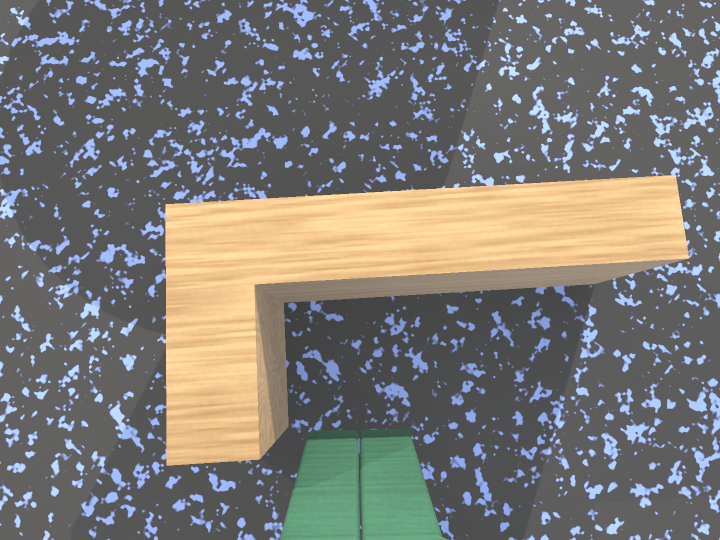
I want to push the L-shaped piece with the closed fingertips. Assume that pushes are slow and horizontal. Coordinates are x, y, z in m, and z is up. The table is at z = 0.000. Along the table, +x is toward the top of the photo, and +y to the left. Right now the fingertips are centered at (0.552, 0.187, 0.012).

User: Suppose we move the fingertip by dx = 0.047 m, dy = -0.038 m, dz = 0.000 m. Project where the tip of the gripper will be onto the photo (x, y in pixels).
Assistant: (539, 240)

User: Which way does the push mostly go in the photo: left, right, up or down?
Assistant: up

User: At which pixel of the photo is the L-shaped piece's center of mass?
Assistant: (372, 278)

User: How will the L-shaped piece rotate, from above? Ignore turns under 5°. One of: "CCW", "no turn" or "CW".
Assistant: CCW

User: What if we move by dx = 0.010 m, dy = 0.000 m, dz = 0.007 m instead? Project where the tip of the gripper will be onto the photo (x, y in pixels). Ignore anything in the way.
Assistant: (360, 426)
